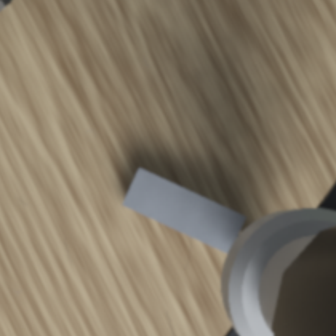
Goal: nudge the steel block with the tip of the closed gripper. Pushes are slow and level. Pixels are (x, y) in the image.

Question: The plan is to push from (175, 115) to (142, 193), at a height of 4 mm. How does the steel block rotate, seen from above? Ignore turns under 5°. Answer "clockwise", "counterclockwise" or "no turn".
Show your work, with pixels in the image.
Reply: In the image, it goes mostly down.
The center of mass is at (183, 211).
The push's line passes left of the center of mass.
Pushing down, left of the center of mass, turns it counterclockwise.
Answer: counterclockwise
